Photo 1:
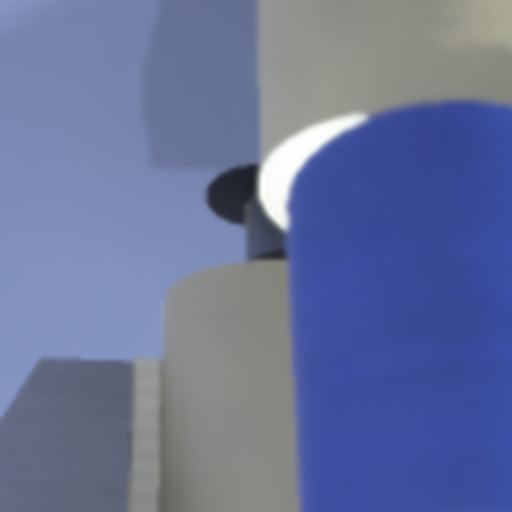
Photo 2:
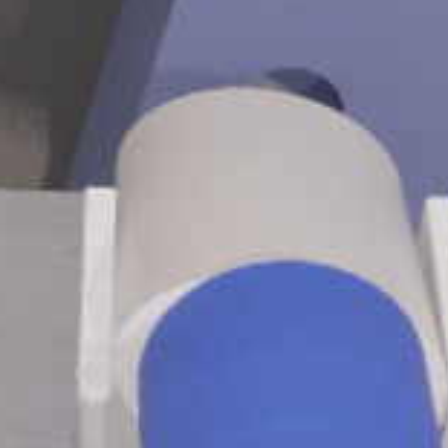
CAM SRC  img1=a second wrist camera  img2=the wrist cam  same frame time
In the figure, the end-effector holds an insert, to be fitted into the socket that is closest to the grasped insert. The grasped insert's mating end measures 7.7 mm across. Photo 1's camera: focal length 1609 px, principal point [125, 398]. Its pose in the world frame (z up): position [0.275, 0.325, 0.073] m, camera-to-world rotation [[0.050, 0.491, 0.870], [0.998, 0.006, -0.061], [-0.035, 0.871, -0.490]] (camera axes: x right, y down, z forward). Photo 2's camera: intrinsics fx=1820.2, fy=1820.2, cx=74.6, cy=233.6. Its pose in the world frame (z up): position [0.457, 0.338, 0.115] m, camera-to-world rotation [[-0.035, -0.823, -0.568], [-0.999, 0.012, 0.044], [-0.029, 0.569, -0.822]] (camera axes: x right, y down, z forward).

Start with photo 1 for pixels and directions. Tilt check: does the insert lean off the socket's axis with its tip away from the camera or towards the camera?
towards
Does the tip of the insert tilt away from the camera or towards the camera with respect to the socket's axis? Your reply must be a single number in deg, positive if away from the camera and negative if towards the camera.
-2.6
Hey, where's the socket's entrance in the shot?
[257, 196]
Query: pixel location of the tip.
[291, 201]
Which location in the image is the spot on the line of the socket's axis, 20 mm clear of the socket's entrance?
[259, 407]
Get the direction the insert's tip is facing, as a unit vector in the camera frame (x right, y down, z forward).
[0.03, -0.89, 0.45]
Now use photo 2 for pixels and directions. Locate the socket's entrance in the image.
[287, 116]
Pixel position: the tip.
[251, 115]
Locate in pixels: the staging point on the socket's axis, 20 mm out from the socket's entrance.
[307, 266]
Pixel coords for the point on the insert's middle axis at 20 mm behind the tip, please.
[267, 255]
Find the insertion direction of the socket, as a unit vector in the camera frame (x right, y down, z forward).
[0.03, -0.57, 0.82]
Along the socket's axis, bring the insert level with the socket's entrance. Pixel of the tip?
[251, 113]
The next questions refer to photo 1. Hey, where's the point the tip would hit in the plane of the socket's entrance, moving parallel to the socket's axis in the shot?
[291, 198]
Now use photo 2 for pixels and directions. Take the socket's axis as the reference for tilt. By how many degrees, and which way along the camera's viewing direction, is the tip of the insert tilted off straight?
2.6° away from the camera
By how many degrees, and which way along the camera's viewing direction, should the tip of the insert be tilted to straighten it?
2.6° toward the camera
